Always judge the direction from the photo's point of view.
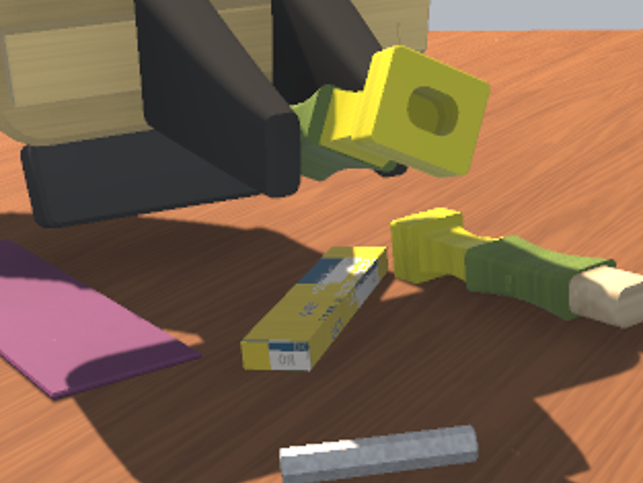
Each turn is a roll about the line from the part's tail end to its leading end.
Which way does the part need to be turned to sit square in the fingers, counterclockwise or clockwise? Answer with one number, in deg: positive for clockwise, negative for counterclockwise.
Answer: -28
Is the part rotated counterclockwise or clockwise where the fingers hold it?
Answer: Clockwise
